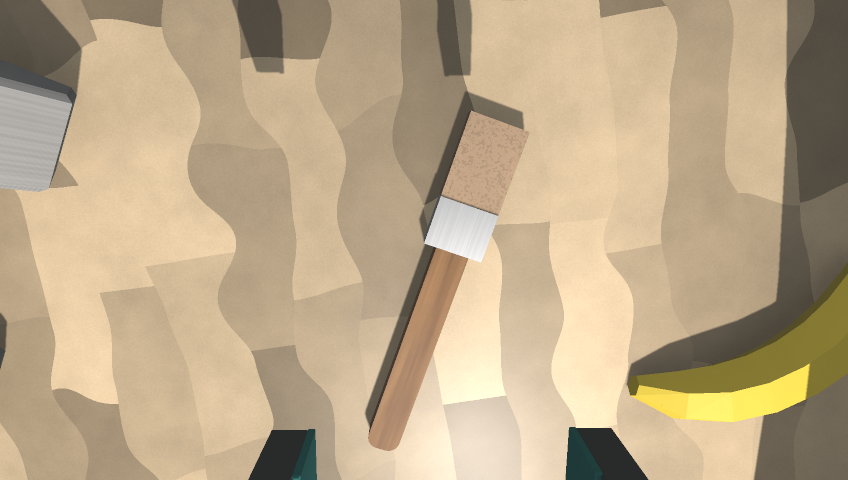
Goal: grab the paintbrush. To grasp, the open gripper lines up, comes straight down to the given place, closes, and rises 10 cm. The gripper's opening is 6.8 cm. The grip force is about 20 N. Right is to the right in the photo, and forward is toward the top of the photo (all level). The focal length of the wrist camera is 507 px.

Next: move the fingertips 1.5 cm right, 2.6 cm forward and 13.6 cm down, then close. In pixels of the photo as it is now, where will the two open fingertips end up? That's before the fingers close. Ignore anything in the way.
(389, 262) and (518, 262)

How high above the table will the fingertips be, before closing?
1.1 cm

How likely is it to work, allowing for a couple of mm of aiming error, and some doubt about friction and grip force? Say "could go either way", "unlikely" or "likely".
could go either way

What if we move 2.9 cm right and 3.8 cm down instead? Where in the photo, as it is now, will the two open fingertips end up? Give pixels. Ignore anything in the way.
(419, 397) and (613, 396)

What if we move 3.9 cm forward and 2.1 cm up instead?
(293, 365) and (603, 364)

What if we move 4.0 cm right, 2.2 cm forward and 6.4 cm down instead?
(446, 311) and (619, 311)

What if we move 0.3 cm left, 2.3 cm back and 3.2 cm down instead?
(328, 470) and (526, 468)

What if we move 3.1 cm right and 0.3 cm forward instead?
(430, 455) and (676, 453)

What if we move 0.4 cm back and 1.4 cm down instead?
(325, 450) and (550, 448)
